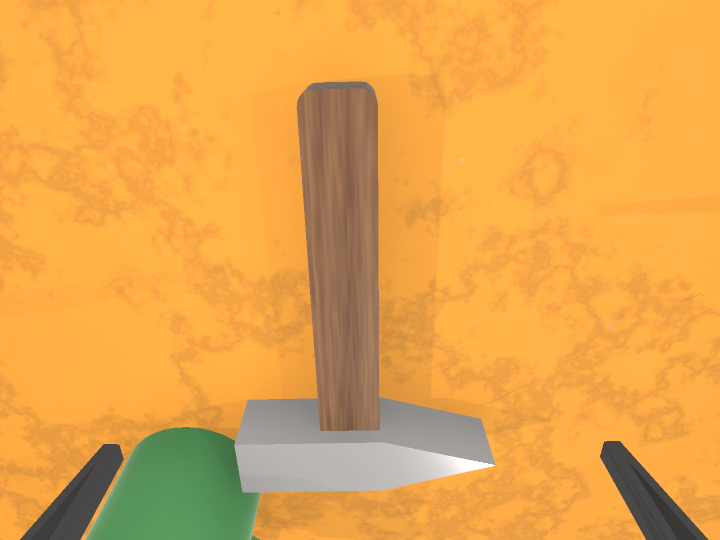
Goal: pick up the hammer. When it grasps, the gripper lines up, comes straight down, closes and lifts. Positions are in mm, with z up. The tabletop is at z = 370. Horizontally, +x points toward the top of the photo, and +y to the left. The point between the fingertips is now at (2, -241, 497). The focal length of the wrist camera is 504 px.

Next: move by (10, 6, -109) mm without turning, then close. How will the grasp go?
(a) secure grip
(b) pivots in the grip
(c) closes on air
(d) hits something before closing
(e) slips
b

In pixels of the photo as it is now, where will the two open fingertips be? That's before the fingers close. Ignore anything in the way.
(216, 222) and (472, 221)

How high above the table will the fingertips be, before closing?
18 mm
